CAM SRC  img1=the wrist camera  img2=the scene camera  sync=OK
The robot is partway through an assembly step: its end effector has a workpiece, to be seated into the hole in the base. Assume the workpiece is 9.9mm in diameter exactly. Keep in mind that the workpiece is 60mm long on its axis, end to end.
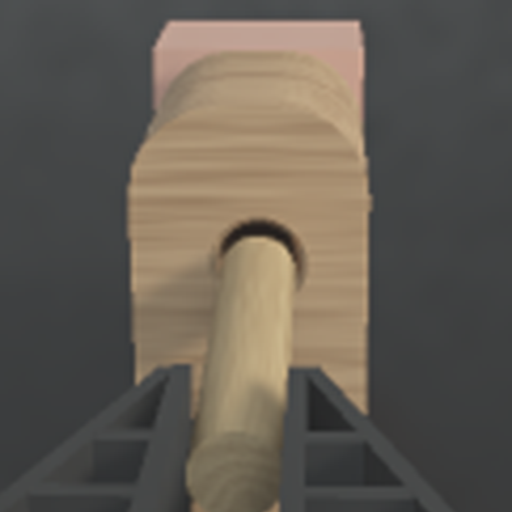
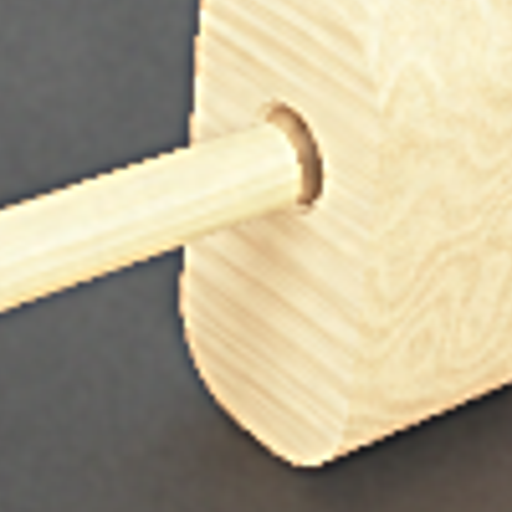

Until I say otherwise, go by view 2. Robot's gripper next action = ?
It's lined up and straight, so push it straight in.
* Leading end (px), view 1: [257, 271]
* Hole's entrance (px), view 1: [257, 264]
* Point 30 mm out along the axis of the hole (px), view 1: [248, 350]
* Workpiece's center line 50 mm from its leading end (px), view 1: [240, 434]
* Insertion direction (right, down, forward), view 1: [0.01, -0.39, 0.92]
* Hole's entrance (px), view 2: [286, 158]
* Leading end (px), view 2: [272, 165]
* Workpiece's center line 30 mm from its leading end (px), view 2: [55, 241]
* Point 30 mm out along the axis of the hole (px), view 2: [71, 234]
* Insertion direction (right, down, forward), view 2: [0.78, -0.35, 0.51]
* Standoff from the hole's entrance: 2 mm
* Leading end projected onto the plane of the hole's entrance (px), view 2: [286, 160]
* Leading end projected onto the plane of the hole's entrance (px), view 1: [258, 266]
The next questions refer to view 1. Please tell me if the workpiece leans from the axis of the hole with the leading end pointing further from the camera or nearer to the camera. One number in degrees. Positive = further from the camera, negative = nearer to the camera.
0
